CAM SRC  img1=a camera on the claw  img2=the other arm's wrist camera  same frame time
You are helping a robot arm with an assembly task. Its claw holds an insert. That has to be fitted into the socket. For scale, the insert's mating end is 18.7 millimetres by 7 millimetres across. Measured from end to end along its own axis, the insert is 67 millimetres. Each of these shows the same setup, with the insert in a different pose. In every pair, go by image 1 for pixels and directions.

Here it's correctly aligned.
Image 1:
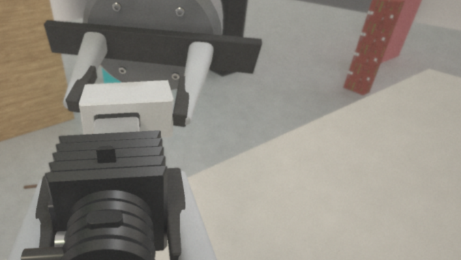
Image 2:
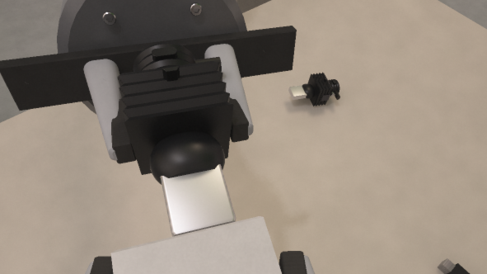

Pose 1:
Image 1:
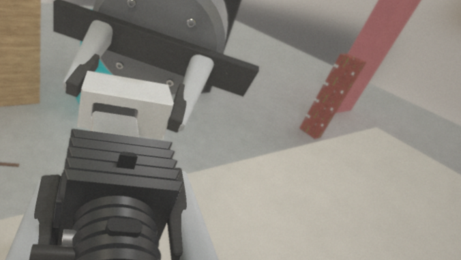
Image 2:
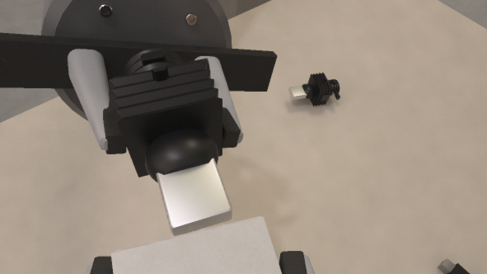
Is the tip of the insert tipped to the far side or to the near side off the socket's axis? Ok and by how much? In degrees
3.5° to the near side
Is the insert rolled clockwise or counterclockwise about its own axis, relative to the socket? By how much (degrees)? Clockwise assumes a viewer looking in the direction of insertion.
1.4° clockwise
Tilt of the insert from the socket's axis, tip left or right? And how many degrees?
3.0° left

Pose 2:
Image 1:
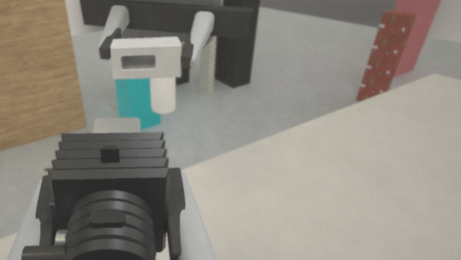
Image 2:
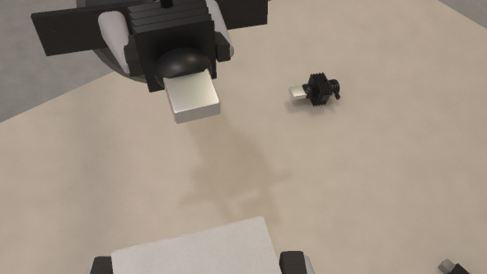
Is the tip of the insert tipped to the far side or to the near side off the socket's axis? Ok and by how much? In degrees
2.5° to the near side
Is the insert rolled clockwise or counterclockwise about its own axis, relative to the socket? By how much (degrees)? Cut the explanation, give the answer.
2.7° clockwise
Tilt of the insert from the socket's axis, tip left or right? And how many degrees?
2.6° left

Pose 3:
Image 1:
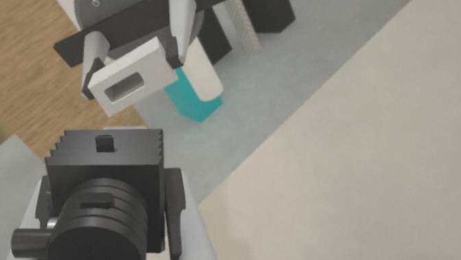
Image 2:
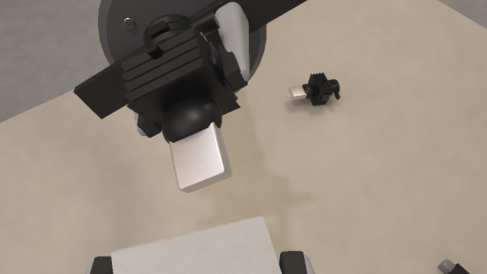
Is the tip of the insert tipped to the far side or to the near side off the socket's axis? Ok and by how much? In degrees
4.6° to the far side
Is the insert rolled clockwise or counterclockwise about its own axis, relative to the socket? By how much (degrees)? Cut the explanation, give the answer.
28.3° clockwise
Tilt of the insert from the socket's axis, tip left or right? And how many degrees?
4.0° right
